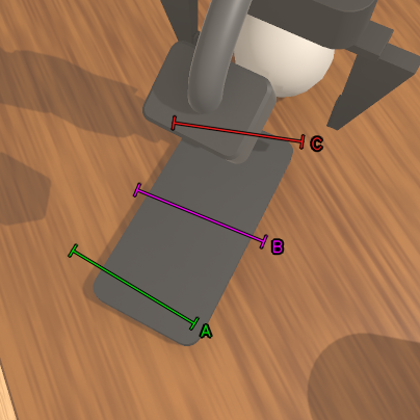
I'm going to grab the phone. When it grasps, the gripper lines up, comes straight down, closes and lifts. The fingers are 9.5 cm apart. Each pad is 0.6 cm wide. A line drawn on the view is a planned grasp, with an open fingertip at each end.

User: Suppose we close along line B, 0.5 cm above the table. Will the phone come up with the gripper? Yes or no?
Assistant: Yes
